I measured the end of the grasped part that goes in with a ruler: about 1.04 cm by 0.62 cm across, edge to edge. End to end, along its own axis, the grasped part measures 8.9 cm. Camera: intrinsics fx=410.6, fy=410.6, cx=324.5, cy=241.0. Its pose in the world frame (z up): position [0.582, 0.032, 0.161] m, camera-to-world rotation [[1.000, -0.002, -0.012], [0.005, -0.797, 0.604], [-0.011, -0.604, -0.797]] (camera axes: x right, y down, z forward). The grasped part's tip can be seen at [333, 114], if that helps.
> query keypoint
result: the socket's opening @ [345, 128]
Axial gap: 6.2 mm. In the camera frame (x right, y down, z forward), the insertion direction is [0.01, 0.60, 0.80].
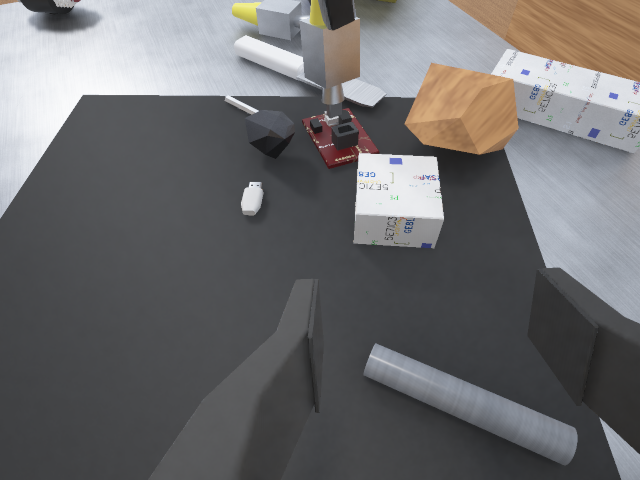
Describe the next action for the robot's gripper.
Tilt the grasped part's tail end 3° right and 9° closer to the camera, pivoting on its leading end. Twist it 15° clockwise, as seen from its tail end. Move the grasped part 8 mm right and 6 mm closer to the camera. Then guide it straight in.
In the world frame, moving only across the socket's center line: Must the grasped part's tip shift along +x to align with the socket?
yes
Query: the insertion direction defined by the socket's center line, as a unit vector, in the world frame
[0.00, 0.00, -1.00]
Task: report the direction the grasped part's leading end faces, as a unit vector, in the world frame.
[0.05, -0.15, -0.99]
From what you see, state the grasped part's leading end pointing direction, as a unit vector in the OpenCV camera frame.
[0.06, 0.72, 0.69]
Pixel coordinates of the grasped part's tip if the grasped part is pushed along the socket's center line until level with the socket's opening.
[333, 122]
